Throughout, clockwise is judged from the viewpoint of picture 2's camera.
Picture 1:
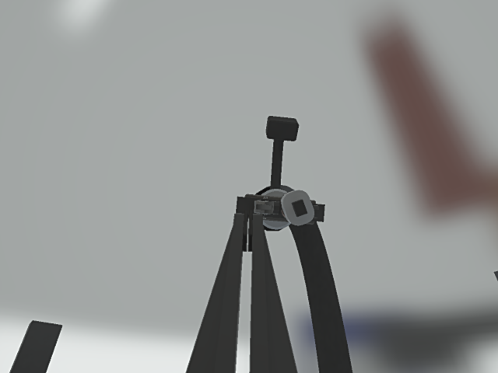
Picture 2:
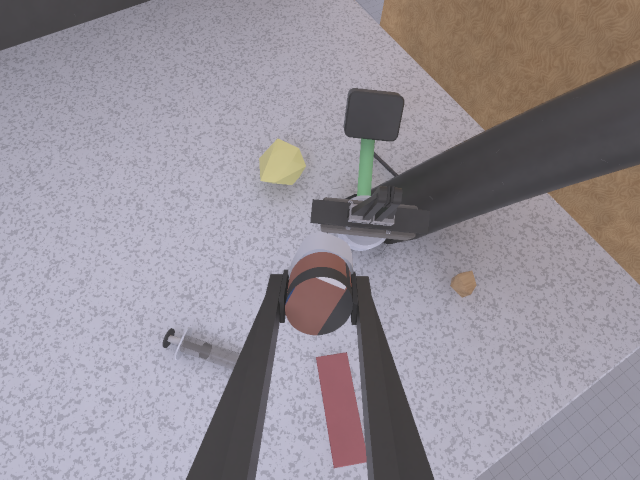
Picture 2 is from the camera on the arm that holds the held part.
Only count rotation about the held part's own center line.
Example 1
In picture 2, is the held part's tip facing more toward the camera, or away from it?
away
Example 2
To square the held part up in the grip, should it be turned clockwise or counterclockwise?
counterclockwise
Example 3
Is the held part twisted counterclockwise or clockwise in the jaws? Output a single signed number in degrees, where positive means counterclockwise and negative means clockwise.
-25
